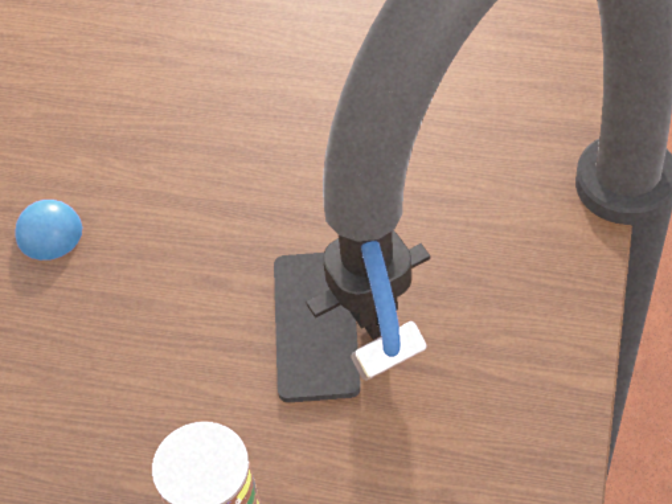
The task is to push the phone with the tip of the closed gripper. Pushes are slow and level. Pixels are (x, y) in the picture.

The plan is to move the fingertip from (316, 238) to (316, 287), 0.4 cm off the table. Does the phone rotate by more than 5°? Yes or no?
No
